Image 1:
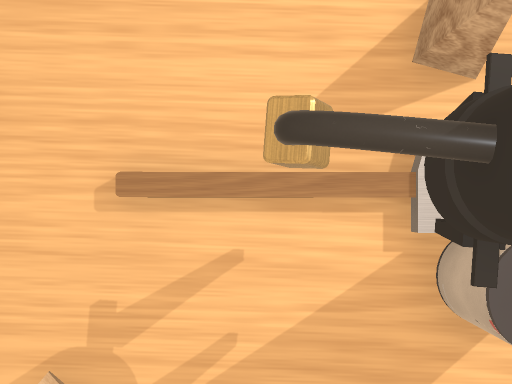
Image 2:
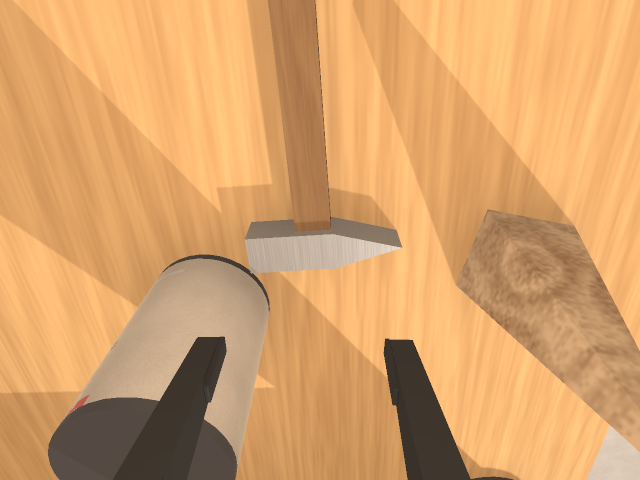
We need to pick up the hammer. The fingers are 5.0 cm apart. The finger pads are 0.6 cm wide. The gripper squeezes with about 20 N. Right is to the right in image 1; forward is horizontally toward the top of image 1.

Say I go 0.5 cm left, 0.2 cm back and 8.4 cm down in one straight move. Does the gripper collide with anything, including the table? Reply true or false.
false
